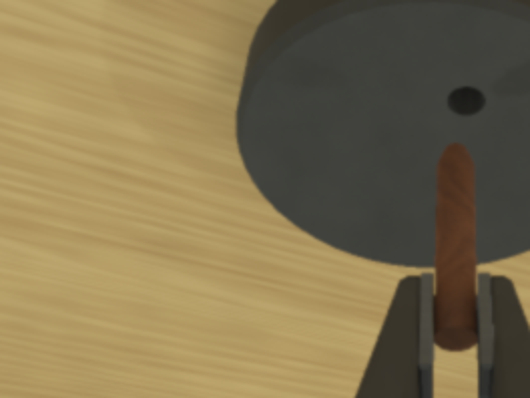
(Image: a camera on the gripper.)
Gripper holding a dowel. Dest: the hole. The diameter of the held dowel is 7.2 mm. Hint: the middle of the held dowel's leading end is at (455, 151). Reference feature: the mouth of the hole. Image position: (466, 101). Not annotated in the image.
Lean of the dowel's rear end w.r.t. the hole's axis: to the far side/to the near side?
Near side

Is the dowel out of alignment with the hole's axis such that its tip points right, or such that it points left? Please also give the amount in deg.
Right, 0.2°

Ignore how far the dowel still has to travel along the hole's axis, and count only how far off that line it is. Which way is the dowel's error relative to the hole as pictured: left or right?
Left

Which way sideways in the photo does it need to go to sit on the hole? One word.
right

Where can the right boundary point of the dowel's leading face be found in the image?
(467, 151)

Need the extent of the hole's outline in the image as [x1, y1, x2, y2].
[447, 86, 485, 115]

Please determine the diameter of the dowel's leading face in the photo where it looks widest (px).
23 px

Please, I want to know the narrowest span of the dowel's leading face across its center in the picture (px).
17 px

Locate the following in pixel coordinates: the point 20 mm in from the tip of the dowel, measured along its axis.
(455, 227)

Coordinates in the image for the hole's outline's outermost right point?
(485, 101)

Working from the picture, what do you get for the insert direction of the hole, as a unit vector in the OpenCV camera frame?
[0.00, -0.83, 0.56]

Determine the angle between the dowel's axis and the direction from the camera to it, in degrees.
42.5°

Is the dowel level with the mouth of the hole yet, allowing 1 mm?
No

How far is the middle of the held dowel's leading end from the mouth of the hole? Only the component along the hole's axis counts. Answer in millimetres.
13.1 mm

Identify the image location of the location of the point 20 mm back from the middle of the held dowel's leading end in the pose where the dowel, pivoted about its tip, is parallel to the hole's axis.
(456, 232)

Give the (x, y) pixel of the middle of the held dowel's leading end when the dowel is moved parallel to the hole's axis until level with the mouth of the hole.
(455, 104)
